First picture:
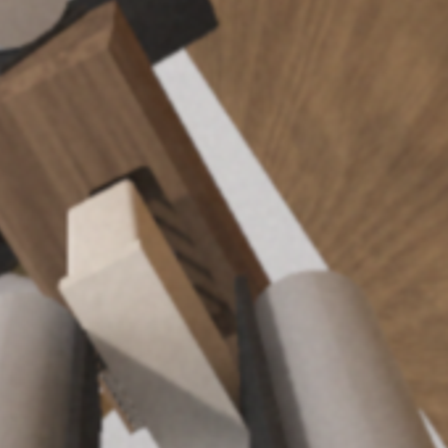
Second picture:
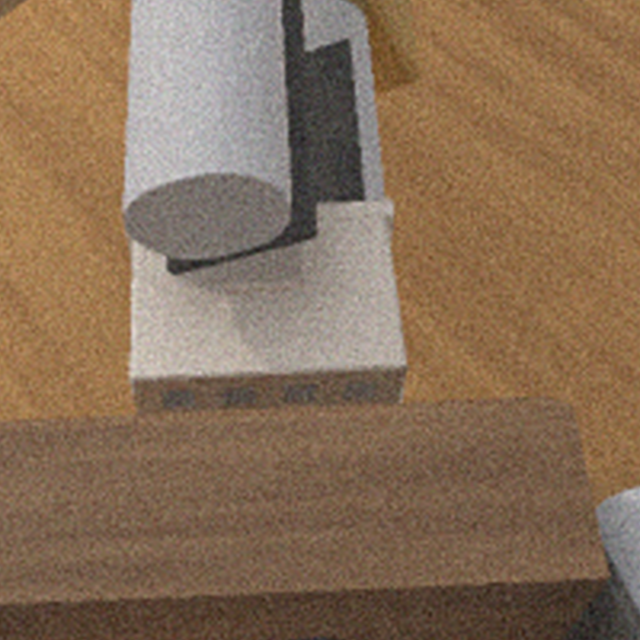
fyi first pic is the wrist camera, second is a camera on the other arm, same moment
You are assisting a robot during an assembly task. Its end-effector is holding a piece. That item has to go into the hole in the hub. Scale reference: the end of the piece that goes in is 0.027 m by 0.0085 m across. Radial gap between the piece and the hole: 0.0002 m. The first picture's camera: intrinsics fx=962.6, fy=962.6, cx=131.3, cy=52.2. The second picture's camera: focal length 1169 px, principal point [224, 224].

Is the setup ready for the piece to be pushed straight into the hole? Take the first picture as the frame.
No. Swing the piece's tail end 4 degrees left, pivoting on its leading end. Shift the piece 2.1 mm right and 1.8 mm farther from the camera. Then slide it straight in.

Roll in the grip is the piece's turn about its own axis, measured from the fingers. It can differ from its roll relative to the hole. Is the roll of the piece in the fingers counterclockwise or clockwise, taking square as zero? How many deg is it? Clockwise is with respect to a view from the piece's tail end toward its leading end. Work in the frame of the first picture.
Counterclockwise, 24 degrees
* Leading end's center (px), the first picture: [150, 283]
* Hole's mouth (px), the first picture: [166, 263]
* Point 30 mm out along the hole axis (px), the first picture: [176, 411]
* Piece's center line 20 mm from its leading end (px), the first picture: [167, 378]
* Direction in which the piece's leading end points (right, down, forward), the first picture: [-0.06, -0.25, 0.97]
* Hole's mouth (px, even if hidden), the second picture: [299, 474]
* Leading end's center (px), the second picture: [269, 394]
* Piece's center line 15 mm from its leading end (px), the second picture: [261, 271]
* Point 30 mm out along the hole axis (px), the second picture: [281, 215]
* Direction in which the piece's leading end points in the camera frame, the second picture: [0.03, 0.79, -0.61]
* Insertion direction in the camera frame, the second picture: [0.03, 0.83, -0.55]
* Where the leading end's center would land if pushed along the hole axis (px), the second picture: [273, 471]
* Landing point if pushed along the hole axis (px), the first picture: [149, 251]
